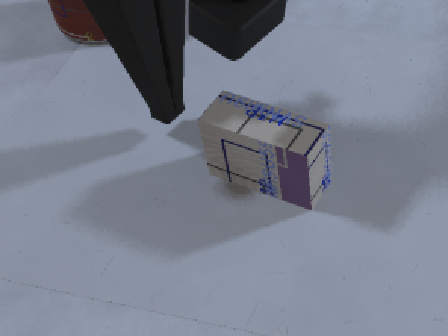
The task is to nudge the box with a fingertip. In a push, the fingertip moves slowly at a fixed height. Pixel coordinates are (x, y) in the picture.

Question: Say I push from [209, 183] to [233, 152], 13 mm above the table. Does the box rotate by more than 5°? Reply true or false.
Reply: true
